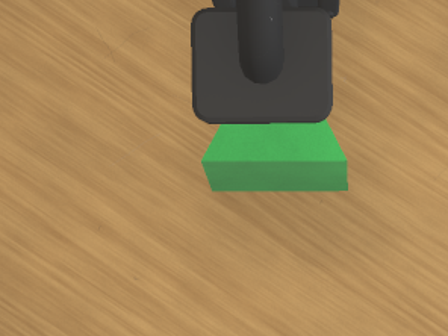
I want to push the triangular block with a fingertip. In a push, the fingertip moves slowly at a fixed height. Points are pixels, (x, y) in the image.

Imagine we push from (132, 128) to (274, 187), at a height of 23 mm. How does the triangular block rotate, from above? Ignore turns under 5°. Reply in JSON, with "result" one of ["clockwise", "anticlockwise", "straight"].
{"result": "anticlockwise"}
